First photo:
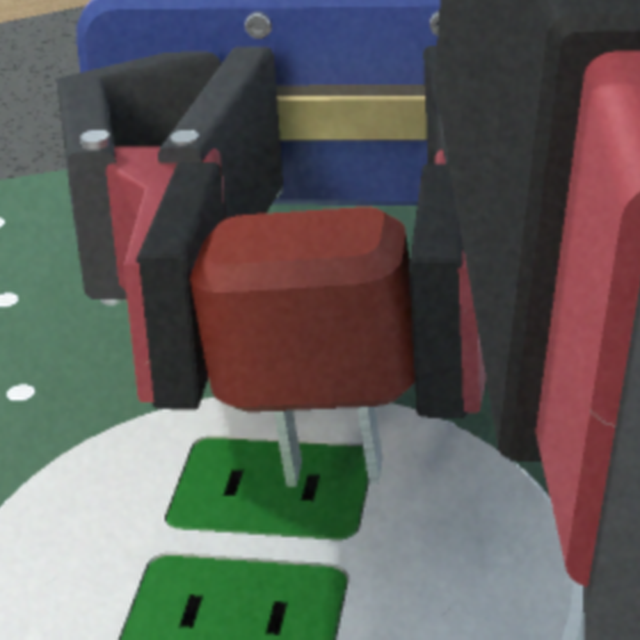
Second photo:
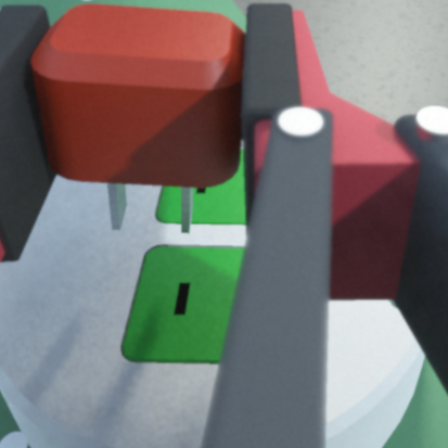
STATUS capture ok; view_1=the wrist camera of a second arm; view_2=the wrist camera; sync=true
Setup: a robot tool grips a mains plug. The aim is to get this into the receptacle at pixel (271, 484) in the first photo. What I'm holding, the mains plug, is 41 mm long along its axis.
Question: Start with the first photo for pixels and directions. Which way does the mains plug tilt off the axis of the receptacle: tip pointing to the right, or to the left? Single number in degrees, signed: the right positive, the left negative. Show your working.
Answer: Tip at (335, 473)
30 mm back along its center line: (306, 301)
If it were straight, that would be at (324, 301)
The difference has a component of 17.6 px to the left
At about 6.78 px/mm, that's 17.6 / 6.78 = 2.6 mm
Its rear end leans asin(2.6 / 30) = 5° that way, so its tip points to the right
=> +5
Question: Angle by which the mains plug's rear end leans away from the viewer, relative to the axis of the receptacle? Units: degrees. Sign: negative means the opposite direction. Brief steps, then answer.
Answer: Tip at (335, 473)
30 mm back along its center line: (306, 301)
If it were straight, that would be at (324, 301)
The difference has a component of 1.9 px away from the viewer
At about 3.51 px/mm, that's 1.9 / 3.51 = 0.5 mm
Its rear end leans asin(0.5 / 30) = 1° that way, so its tip points toward the viewer
=> +1
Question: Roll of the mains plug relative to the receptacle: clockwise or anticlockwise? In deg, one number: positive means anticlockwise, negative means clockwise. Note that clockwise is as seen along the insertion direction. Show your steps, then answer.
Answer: Across its tip, its midline runs from (289, 475) to (381, 472)
Matched to the receptacle, that would run from (290, 474) to (381, 473)
So it's rolled about 2° anticlockwise
=> +2
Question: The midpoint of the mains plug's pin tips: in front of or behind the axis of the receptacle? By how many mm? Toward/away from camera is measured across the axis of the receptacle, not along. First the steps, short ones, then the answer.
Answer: The first photo: tip at (335, 473), receptacle at (271, 484)
The second photo: tip at (153, 220), receptacle at (216, 298)
Let g be the gap along the axis, d the offset away from the first photo's camera, and s the offset to the right in the first photo
s ≈ 10.1 mm
In the first photo it looks 0.9 mm out along the axis: 0.81 g + 0.59 d - 0.01 s = 0.9
In the second photo it looks 15.5 mm out along the axis: 0.58 g - 0.81 d - 0.02 s = 15.5
Solving: g = 10.1 mm, d = -12.2 mm
=> 12.2 mm in front
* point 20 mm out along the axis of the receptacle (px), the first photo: (263, 378)
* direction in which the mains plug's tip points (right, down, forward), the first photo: [0.16, 0.94, 0.30]
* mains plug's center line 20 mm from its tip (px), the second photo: (150, 138)
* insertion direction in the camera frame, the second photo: [0.00, 0.83, 0.56]
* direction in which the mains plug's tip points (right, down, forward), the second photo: [-0.09, 0.82, 0.56]
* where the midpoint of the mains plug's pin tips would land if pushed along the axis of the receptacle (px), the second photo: (159, 255)
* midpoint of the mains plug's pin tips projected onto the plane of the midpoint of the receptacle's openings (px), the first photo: (338, 528)
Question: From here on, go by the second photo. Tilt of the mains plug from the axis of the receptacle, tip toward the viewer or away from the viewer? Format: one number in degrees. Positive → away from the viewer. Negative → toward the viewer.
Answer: +1
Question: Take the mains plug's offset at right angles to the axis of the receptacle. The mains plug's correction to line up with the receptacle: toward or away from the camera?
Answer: Toward
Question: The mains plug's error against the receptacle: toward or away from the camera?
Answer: Away
